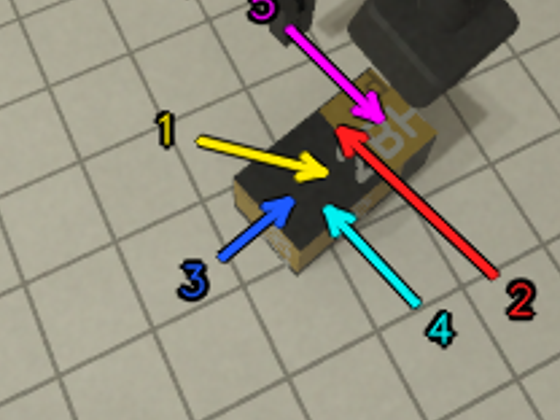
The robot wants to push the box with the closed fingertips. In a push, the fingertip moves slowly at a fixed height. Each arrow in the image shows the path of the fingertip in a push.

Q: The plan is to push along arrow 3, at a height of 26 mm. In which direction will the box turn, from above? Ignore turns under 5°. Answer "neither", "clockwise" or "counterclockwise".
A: neither
